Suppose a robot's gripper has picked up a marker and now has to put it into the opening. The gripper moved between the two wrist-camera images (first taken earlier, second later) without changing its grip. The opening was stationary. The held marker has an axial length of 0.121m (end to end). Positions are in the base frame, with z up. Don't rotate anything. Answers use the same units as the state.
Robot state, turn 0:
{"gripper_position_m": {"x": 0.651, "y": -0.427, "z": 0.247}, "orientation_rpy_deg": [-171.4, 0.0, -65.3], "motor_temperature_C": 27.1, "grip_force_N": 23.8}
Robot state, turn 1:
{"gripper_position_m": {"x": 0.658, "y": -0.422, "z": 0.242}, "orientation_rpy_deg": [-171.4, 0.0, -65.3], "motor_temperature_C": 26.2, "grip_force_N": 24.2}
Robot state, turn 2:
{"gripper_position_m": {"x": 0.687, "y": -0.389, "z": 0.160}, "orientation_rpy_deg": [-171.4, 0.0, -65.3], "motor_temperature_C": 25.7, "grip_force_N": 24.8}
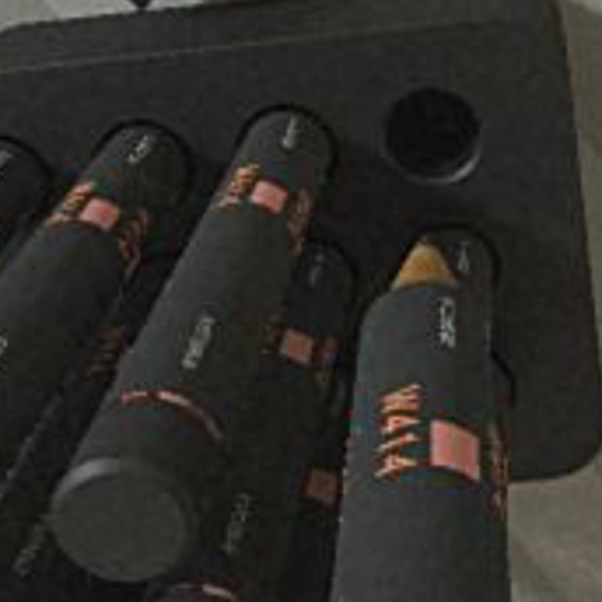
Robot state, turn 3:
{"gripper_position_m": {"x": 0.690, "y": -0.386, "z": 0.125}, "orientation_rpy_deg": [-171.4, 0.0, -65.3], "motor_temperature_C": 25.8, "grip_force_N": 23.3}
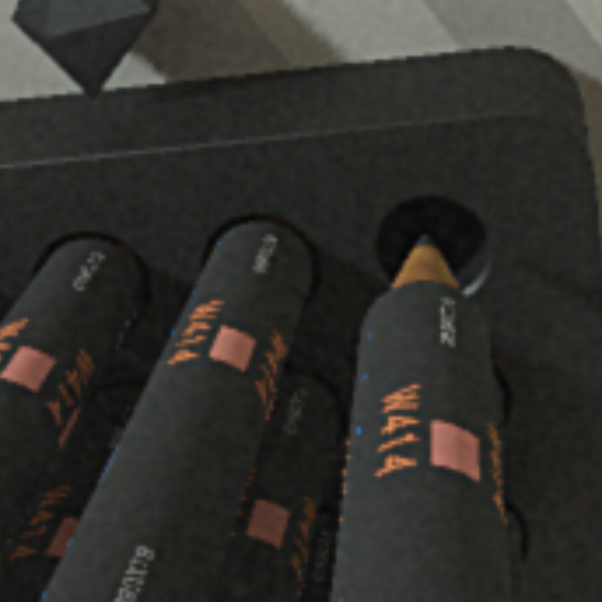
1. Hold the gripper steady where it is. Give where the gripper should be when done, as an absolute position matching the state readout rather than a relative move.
{"x": 0.690, "y": -0.386, "z": 0.125}
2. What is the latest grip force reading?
23.3 N
